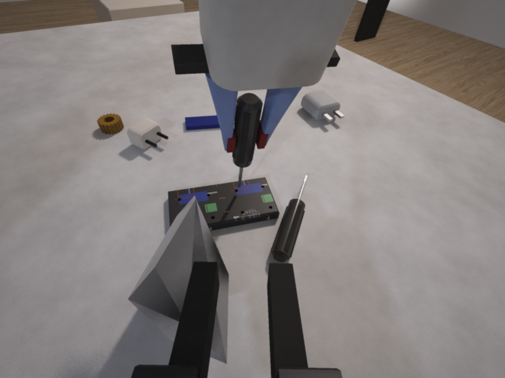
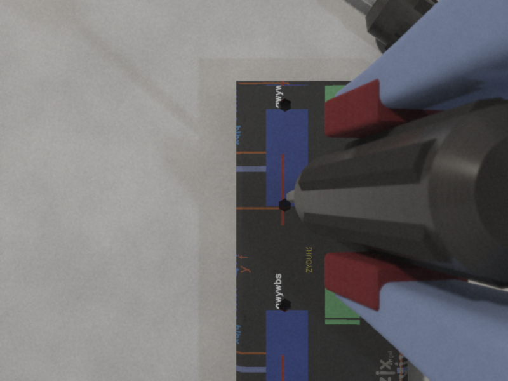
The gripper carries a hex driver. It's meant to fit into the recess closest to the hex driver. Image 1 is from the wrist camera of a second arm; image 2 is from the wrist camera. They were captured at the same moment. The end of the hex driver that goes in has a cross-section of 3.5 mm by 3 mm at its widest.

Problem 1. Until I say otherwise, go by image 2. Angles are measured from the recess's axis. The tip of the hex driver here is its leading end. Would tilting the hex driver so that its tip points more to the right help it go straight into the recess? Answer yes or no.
yes

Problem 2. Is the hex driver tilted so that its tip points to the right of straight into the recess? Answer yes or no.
no

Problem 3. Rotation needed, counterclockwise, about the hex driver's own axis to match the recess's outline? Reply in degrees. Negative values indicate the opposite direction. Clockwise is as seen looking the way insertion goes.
0

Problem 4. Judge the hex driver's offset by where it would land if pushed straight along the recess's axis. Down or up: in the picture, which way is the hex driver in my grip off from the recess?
up

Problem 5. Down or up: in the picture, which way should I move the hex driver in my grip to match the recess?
down
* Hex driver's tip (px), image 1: (239, 186)
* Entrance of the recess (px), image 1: (236, 190)
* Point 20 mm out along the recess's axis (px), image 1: (236, 177)
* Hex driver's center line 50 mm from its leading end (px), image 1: (242, 155)
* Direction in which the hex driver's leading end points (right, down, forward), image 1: [-0.11, 0.52, 0.84]
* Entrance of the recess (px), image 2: (285, 205)
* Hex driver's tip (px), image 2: (291, 196)
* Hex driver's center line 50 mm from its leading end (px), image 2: (343, 195)
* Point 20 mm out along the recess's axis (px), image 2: (287, 206)
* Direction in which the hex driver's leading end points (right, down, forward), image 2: [-0.13, 0.01, 0.99]
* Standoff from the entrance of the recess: 7.9 mm
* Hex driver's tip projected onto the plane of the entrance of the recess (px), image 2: (290, 196)
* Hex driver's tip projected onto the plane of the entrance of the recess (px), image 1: (238, 191)

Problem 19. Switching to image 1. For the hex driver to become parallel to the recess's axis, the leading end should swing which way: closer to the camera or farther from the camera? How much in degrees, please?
Closer, 9°

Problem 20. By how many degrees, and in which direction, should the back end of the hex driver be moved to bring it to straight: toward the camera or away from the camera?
9°, away from the camera
